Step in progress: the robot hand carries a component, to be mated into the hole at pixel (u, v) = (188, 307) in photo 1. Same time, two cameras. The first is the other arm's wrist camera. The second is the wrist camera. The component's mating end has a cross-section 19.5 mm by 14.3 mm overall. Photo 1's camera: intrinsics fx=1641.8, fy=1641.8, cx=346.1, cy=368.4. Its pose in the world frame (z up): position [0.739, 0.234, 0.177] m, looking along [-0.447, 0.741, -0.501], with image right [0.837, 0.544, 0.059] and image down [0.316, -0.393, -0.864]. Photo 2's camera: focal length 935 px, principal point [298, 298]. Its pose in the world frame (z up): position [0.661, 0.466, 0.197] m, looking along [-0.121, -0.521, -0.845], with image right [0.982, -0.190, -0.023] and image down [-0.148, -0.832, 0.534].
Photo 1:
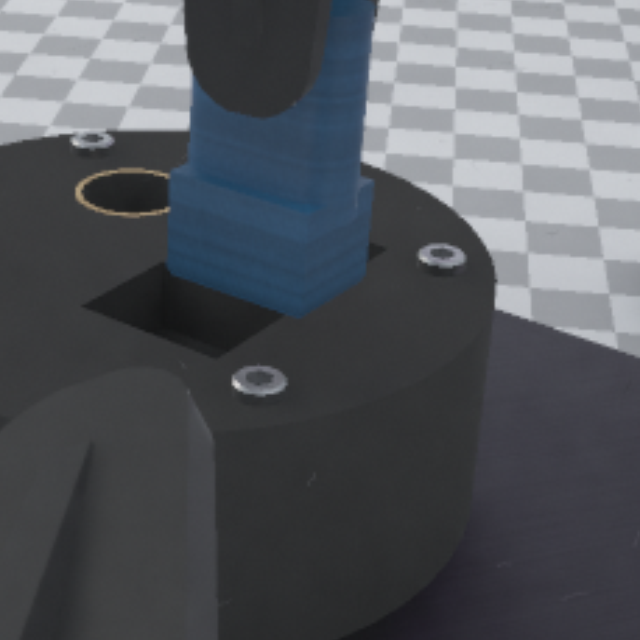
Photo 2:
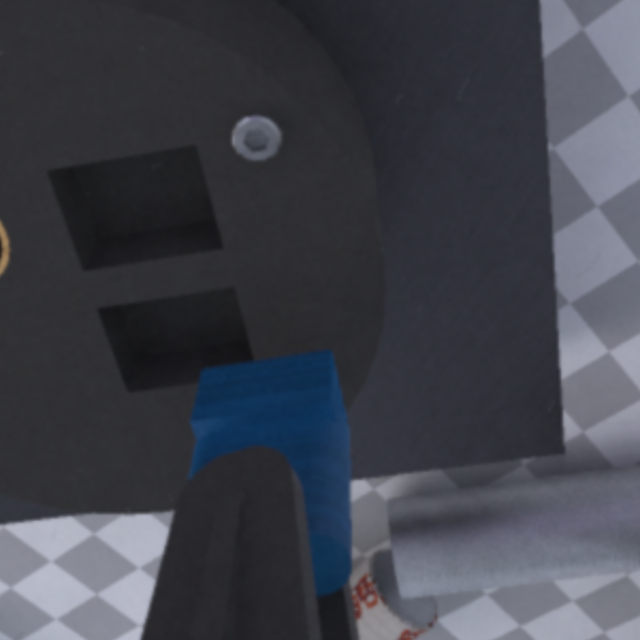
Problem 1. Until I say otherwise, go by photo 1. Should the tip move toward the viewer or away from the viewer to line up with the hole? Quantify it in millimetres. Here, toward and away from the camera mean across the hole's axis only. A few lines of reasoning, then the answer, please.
Photo 1: tip at [266, 278], hole at [188, 307]
Photo 2: tip at [277, 396], hole at [178, 342]
Let g be the gap along the axis, d the offset away from photo 1's camera, and s the offset to the right in photo 1
s ≈ 9.8 mm
In photo 1 it looks 3.8 mm out along the axis: 0.88 g + 0.47 d - 0.01 s = 3.8
In photo 2 it looks 16.1 mm across the axis (right is positive): -0.88 d + 0.48 s = 16.1
Solving: g = 11.3 mm, d = -13.0 mm
So: 13.0 mm away

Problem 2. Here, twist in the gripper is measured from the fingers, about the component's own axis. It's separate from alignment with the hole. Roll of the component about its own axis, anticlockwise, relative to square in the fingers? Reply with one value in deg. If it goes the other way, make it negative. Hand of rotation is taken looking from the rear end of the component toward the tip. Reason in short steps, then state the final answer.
Across its tip, its midline runs from [204, 257] to [330, 299]
Square in the fingers, that would run from [198, 261] to [336, 295]
So it's rolled about 10° clockwise
So: -10
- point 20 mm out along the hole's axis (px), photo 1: [189, 167]
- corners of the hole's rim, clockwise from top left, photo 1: [80, 306], [162, 261], [294, 309], [216, 359]
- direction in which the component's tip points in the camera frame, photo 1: [-0.08, 0.88, 0.46]
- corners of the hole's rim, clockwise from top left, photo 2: [96, 308], [234, 286], [258, 374], [127, 393]
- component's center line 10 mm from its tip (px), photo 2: [273, 437]
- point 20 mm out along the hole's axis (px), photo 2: [160, 422]
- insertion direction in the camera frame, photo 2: [0.02, -0.53, 0.85]
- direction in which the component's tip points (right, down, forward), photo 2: [0.04, -0.49, 0.87]
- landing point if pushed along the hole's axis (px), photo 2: [280, 352]
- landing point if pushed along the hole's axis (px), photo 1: [263, 358]
